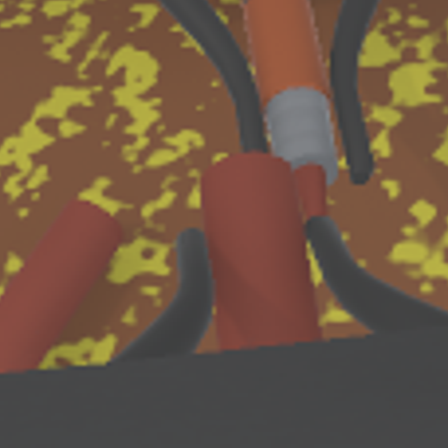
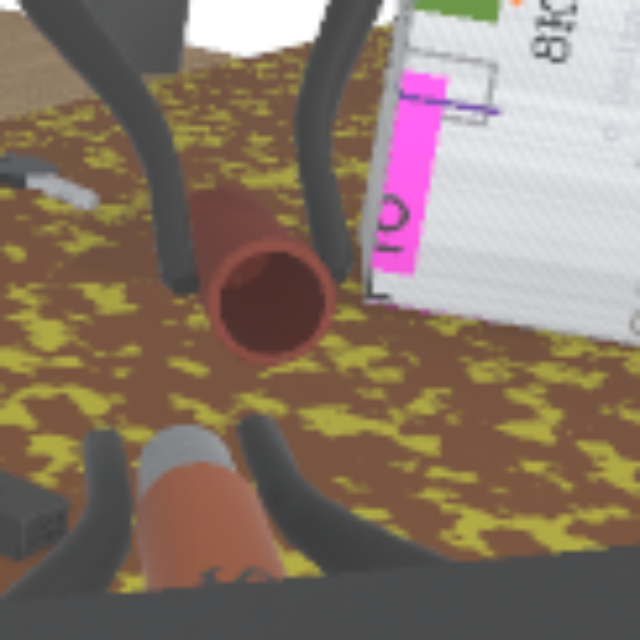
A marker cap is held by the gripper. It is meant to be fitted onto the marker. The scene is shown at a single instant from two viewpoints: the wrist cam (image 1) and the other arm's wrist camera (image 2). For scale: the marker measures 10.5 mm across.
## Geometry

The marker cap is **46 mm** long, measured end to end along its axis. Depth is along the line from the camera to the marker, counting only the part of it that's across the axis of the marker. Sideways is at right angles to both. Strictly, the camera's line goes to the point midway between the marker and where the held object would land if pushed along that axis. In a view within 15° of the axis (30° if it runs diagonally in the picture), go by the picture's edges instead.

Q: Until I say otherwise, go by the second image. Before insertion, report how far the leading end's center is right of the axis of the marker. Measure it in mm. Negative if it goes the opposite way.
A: 14.8
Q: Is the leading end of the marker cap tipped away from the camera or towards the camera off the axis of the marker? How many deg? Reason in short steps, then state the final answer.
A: Leading end at [272, 303]
30 mm back along its center line: [237, 256]
If it were straight, that would be at [236, 243]
The difference has a component of 12.7 px away from the camera
At about 7.89 px/mm, that's 12.7 / 7.89 = 1.6 mm
Its rear end leans asin(1.6 / 30) = 3° that way, so its leading end points towards the camera
Answer: Towards, 3°
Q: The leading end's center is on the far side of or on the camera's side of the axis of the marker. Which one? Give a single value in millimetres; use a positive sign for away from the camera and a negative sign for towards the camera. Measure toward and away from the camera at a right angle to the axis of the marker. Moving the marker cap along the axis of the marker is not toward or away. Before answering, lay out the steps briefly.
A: The second image: leading end at [272, 303], marker at [176, 439]
The first image: leading end at [246, 179], marker at [318, 221]
Let g be the gap along the axis, d the offset away from the second image's camera, and s the offset to the right in the second image
s ≈ 14.8 mm
In the second image it looks 11.1 mm out along the axis: 0.34 g - 0.93 d + 0.12 s = 11.1
In the first image it looks -7.6 mm out along the axis: 0.81 g + 0.52 d - 0.27 s = -7.6
Solving: g = 1.6 mm, d = -9.4 mm
Answer: -9.4
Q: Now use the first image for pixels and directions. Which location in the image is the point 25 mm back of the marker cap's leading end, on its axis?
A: [269, 335]
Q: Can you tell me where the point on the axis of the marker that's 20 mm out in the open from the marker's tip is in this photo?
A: [339, 332]
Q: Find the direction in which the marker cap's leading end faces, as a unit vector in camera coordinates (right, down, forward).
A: [-0.15, -0.83, 0.54]
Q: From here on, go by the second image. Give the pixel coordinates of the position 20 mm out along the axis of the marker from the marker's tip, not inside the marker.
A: [160, 383]
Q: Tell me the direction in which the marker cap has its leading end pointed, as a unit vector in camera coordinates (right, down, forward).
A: [0.10, 0.27, -0.96]
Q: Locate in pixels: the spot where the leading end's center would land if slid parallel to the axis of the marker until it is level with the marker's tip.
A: [274, 307]
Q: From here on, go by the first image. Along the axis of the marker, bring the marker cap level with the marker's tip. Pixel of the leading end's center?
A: [245, 171]
